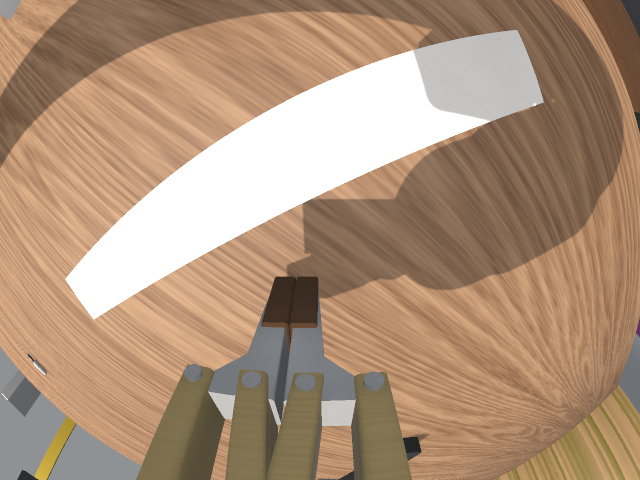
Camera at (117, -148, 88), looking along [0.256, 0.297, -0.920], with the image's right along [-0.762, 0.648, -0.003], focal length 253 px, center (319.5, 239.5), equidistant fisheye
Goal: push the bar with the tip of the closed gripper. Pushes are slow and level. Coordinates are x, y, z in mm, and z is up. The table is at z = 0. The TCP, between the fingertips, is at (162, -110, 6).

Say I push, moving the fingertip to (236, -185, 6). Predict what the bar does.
It slides, and turns clockwise by about 10° (seen from above).

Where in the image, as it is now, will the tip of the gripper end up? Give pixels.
(98, 265)

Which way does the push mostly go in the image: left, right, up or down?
left

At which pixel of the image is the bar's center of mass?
(229, 188)

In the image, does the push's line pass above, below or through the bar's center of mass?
Below it

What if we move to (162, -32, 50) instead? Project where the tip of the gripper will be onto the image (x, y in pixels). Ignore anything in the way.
(411, 446)

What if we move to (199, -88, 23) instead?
(266, 385)
